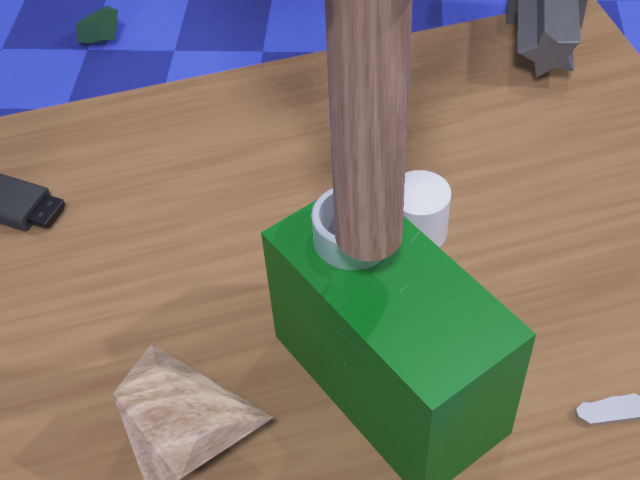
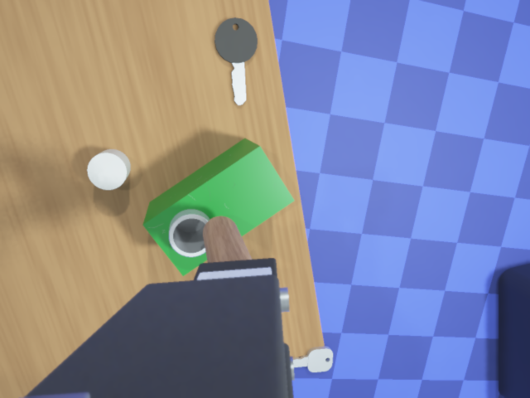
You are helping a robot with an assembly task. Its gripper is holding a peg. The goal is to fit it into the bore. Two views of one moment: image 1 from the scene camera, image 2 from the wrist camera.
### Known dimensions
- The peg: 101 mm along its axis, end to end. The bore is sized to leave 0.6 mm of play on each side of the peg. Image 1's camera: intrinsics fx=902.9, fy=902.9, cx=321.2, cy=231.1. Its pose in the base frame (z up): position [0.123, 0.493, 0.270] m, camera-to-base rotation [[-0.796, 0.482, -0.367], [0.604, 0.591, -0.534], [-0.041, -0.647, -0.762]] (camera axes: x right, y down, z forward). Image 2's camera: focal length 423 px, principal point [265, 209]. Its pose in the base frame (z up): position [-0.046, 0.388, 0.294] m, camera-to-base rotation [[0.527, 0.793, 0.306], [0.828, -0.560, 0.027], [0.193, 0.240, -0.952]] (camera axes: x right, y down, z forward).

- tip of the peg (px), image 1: [368, 234]
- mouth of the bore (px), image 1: [352, 213]
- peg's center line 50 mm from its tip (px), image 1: [368, 99]
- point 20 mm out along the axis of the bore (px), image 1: [351, 165]
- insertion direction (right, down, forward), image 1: [0.04, 0.65, 0.76]
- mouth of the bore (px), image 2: [191, 236]
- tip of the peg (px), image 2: [220, 233]
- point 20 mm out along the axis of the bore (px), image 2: [192, 248]
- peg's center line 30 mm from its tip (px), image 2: [226, 251]
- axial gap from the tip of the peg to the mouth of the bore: 7 mm
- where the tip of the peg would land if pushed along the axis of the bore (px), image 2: [219, 229]
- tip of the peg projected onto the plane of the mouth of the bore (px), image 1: [368, 251]
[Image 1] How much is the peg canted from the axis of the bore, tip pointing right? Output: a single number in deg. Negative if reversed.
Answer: 0.0
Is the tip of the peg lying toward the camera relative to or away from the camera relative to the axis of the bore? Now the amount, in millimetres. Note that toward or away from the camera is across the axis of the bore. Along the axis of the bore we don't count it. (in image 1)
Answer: toward, 15 mm
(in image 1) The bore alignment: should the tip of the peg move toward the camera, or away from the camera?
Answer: away
